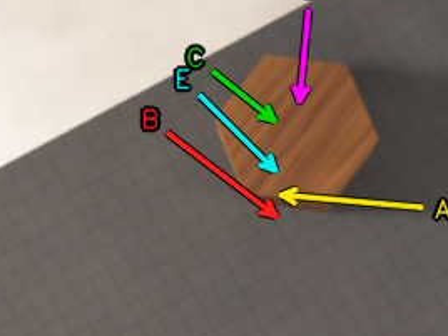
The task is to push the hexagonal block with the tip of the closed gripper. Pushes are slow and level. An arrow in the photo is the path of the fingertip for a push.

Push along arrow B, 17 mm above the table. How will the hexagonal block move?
It slides, and turns counterclockwise by about 25° (seen from above).

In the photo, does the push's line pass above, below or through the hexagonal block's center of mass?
Below it

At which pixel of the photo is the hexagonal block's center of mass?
(296, 135)

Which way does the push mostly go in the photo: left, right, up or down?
right
